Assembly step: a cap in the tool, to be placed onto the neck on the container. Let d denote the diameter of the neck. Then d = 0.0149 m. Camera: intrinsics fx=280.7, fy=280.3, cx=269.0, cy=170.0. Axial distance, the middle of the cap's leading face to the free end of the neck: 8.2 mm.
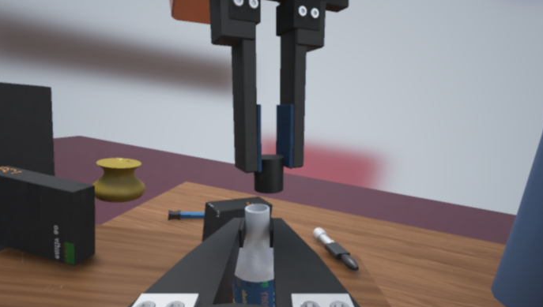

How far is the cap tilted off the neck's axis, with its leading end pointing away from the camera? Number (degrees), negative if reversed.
0

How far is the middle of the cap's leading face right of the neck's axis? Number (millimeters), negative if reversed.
7

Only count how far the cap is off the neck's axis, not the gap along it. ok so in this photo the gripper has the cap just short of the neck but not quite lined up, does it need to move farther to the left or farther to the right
farther to the left

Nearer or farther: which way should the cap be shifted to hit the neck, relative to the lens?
Nearer

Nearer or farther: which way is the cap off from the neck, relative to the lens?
Farther
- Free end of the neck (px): (257, 207)
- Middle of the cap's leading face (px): (268, 189)
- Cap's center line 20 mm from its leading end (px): (268, 158)
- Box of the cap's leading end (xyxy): [254, 185, 283, 193]
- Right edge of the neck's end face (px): (269, 207)
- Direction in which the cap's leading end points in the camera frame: [0.00, 0.97, 0.22]
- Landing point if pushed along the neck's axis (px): (268, 201)
